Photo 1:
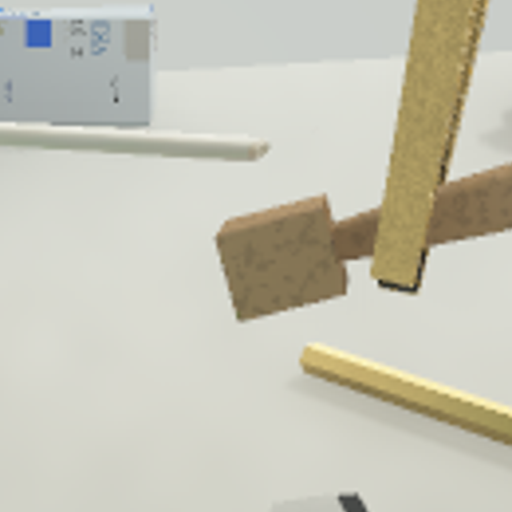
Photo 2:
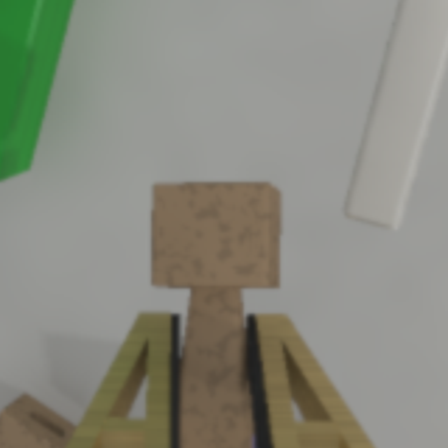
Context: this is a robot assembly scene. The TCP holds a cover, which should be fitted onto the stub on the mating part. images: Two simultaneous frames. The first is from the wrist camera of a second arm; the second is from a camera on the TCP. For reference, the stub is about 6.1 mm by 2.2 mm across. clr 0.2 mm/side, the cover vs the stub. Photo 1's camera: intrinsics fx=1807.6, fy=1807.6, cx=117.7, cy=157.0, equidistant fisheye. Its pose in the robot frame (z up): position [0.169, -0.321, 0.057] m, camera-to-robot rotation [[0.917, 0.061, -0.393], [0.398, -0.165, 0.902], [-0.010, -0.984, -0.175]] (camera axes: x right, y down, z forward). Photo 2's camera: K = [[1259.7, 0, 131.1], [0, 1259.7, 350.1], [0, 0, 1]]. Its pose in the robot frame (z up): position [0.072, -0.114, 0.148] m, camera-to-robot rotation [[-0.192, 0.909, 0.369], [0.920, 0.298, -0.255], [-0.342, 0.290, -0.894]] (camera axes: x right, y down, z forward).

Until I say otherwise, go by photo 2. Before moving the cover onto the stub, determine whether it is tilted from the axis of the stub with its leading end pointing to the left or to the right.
Left

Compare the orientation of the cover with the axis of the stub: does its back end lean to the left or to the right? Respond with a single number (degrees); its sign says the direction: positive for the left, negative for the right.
-13
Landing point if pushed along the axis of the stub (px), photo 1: (204, 267)
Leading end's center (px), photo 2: (217, 186)
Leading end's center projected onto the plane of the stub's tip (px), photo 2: (223, 160)

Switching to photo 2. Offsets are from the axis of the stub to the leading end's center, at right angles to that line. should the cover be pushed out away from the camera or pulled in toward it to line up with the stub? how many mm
pulled in toward the camera, 12.7 mm

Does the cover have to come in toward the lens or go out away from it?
in

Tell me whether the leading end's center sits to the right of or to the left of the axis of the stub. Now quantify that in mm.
16.7 mm left

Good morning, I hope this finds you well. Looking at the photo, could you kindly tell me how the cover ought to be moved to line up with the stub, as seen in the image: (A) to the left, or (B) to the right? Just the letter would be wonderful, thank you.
B
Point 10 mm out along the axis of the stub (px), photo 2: (345, 313)
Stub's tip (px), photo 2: (370, 223)
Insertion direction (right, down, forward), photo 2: [0.19, -0.91, -0.37]

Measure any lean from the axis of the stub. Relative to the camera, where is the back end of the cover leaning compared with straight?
Toward the camera
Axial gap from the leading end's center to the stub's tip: 3.0 mm
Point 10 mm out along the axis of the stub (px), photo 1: (346, 155)
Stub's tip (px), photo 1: (262, 150)
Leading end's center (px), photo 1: (230, 270)
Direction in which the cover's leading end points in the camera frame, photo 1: [-0.95, 0.26, 0.16]

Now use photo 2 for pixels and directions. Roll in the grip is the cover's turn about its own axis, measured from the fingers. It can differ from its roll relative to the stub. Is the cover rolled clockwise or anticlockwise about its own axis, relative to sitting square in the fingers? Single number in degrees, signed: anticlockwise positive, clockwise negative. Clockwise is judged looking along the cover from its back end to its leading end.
14
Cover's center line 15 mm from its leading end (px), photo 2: (215, 318)
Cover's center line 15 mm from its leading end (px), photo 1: (369, 234)
